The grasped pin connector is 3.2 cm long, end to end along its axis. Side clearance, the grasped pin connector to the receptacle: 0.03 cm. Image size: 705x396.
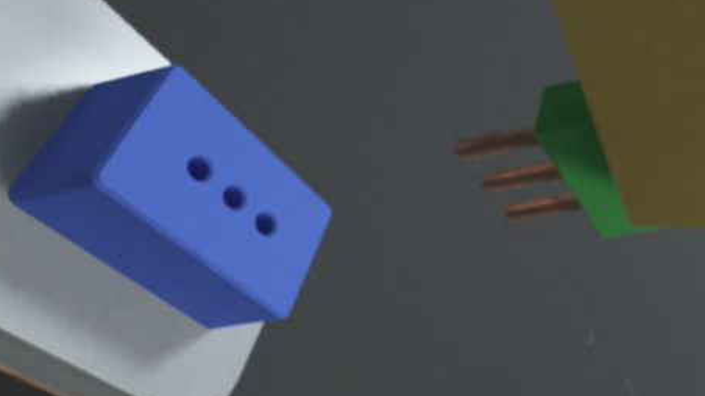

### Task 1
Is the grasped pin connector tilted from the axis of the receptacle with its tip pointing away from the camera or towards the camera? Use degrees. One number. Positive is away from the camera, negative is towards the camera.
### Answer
0
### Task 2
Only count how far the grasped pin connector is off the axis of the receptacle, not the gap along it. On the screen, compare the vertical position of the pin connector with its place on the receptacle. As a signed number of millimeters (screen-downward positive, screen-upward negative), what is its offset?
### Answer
+3.6 mm
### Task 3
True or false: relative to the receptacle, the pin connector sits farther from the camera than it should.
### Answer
False
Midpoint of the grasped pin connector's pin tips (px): [486, 183]
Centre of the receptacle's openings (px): [234, 197]
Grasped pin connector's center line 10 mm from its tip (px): [577, 166]
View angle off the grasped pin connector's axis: 62°
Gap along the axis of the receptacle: 31.3 mm
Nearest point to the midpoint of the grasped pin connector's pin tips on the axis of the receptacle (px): [487, 147]
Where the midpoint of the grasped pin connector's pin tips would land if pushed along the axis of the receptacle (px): [229, 230]
